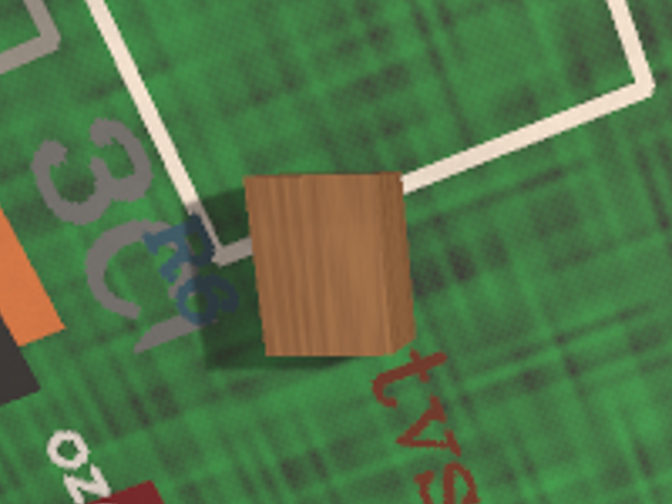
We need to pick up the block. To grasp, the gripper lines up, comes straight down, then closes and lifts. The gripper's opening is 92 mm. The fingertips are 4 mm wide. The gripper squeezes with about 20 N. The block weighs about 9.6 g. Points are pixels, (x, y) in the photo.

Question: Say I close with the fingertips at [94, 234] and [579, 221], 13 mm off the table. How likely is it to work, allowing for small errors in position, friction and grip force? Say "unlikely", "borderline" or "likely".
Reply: likely
